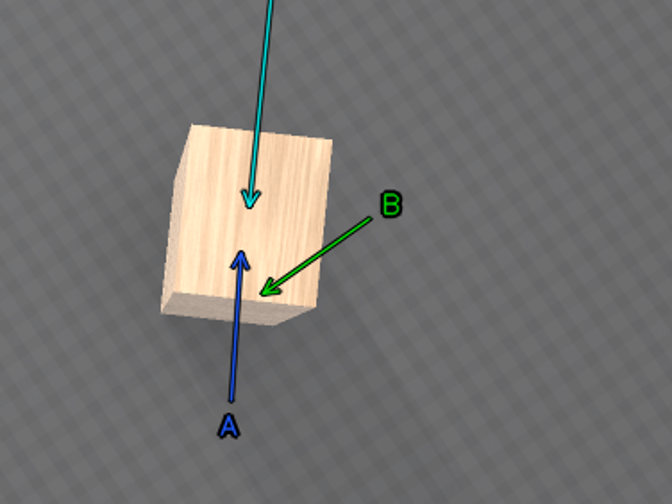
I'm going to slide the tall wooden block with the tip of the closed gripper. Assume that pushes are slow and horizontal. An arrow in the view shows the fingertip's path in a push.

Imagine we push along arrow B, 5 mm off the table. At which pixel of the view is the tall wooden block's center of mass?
(237, 236)

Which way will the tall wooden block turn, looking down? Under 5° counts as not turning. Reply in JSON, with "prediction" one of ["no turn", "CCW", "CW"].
{"prediction": "CW"}
